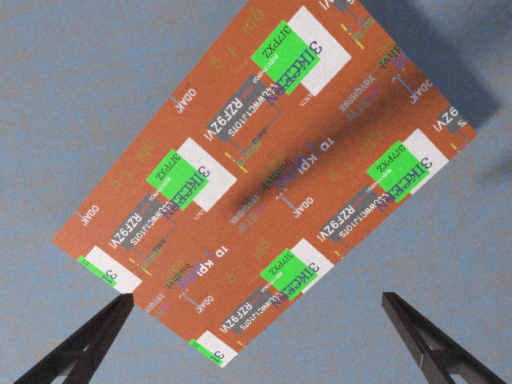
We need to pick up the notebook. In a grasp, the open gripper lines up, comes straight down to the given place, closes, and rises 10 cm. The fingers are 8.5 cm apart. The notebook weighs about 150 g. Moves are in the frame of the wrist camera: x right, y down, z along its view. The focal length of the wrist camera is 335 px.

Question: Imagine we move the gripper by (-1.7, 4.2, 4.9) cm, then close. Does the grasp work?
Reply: No.
